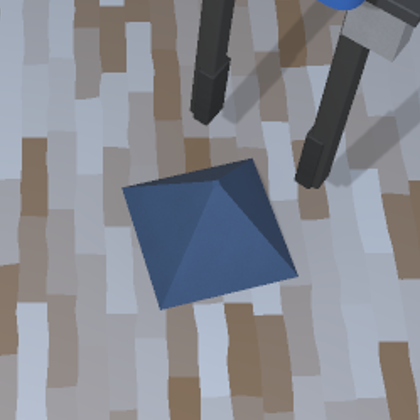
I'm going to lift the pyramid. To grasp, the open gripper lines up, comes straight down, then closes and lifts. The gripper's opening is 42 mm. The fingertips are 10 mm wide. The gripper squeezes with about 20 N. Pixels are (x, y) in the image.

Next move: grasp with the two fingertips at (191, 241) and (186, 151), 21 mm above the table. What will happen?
A finger hits the pyramid on the way in.
